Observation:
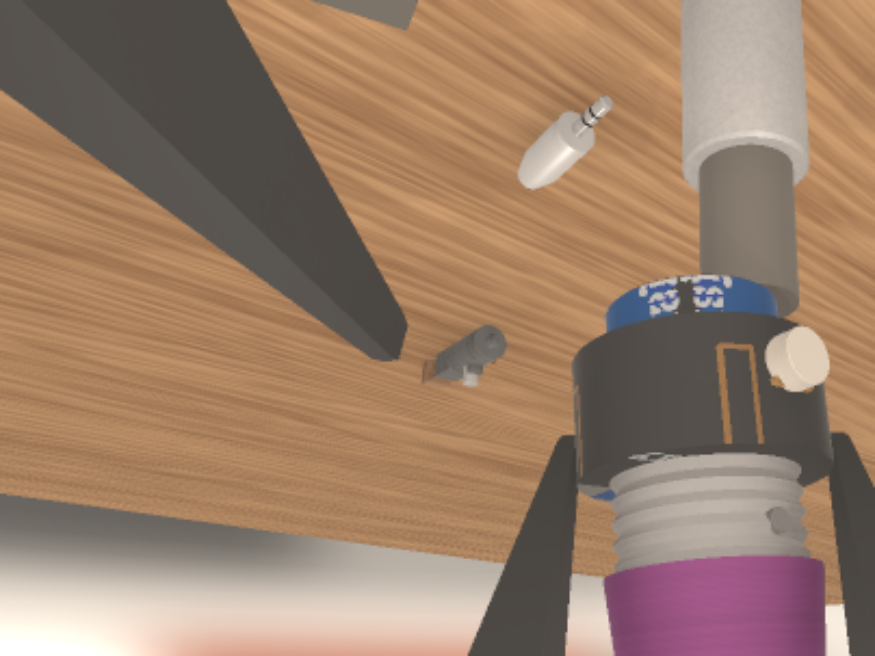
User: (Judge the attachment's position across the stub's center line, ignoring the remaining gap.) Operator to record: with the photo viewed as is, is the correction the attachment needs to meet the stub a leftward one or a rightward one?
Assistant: Rightward
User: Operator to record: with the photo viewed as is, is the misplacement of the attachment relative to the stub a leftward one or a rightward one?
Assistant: Leftward
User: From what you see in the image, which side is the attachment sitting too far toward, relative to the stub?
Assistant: The left
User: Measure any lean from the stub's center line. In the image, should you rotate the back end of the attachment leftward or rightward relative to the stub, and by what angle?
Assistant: Leftward, 4°
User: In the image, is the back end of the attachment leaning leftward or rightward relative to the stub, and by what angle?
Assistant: Rightward, 4°
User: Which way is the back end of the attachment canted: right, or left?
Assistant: It's canted right.
